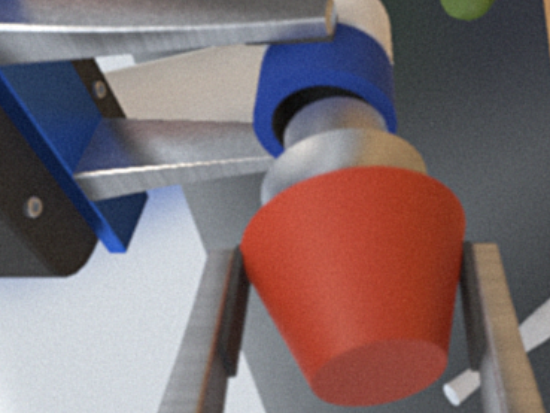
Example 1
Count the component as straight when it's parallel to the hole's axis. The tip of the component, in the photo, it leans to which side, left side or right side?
left

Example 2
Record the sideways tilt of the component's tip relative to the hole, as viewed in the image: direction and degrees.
Left, 8°

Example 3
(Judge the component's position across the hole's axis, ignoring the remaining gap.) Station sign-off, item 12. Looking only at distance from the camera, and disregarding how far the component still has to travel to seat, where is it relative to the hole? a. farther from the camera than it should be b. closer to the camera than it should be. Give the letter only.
b

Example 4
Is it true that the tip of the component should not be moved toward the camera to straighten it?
No

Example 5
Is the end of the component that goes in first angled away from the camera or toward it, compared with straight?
away

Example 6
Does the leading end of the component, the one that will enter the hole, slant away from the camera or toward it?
away

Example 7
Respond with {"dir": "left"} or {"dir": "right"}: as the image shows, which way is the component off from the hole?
{"dir": "right"}

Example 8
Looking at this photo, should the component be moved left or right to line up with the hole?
It should be moved left.

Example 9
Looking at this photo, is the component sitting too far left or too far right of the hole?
It's sitting too far right.
